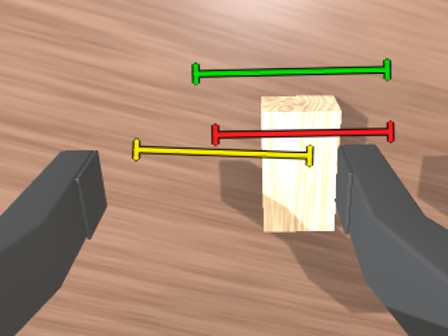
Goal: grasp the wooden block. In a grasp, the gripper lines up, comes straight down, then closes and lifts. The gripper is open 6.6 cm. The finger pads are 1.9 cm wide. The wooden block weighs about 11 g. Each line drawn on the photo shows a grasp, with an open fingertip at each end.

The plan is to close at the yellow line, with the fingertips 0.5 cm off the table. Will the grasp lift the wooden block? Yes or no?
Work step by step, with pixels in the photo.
Open fingertips: [136, 149] and [309, 155]
Way in: a finger hits the wooden block at [317, 146].
Answer: No
